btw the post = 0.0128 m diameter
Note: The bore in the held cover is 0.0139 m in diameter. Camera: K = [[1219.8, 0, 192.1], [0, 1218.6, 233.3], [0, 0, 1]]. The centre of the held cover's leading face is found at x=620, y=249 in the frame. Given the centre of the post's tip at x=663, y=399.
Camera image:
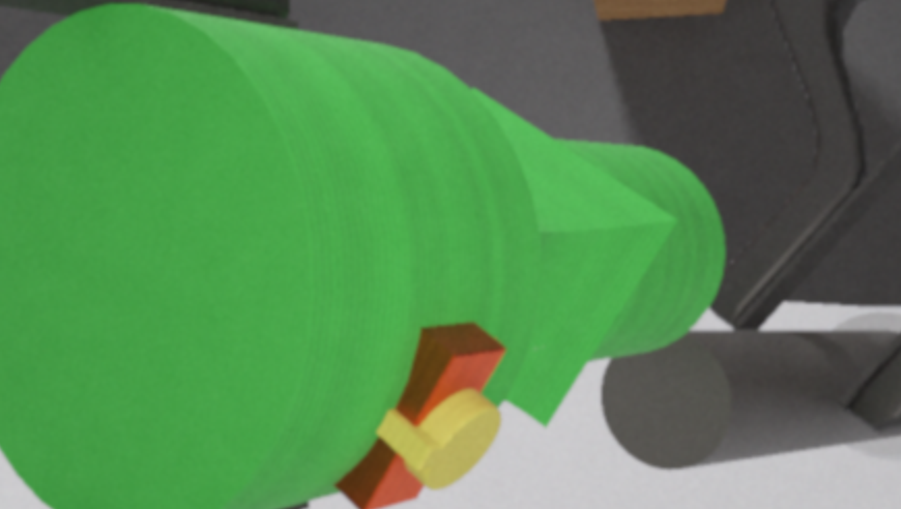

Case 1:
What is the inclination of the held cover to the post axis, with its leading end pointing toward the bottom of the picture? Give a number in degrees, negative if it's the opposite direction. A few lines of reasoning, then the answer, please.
Leading end at x=620, y=249
50 mm back along its center line: x=240, y=266
If it were straight, that would be at x=197, y=216
The difference has a component of 52.8 px toward the bottom of the picture
At about 16.2 px/mm, that's 52.8 / 16.2 = 3.3 mm
Its back end leans asin(3.3 / 50) = 4° that way, so its leading end points toward the top of the picture
=> -4
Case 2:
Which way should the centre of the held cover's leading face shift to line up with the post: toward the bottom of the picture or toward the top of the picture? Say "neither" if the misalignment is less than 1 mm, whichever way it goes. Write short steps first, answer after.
Leading end at x=620, y=249, post at x=663, y=399
Gap along the axis ≈ 6.8 mm
Pushed straight on, it lands at x=659, y=252
Its miss has a component of 147.0 px toward the top of the picture
Scale that way ≈ 10.83 px/mm
Offset = 147.0 / 10.83 = 13.6 mm
=> Down
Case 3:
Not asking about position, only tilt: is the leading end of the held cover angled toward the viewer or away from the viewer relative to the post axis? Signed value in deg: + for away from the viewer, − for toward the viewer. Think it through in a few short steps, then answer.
If it were straight, the held cover would be seen about 30° from end-on
It's seen about 26° from end-on
Its back end leans 30 - 26 = 4° toward the viewer, so its leading end points away from the viewer
=> +4
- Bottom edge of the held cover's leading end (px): x=626, y=353
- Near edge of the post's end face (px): x=731, y=403
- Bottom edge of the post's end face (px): x=665, y=469
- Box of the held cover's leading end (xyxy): [527, 146, 725, 353]
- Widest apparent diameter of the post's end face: 142 px
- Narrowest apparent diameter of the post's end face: 128 px
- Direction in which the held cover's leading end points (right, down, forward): [0.71, -0.01, 0.71]
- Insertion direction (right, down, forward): [0.76, 0.05, 0.65]
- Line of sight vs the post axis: 29 deg
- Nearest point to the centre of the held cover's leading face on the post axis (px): x=623, y=402
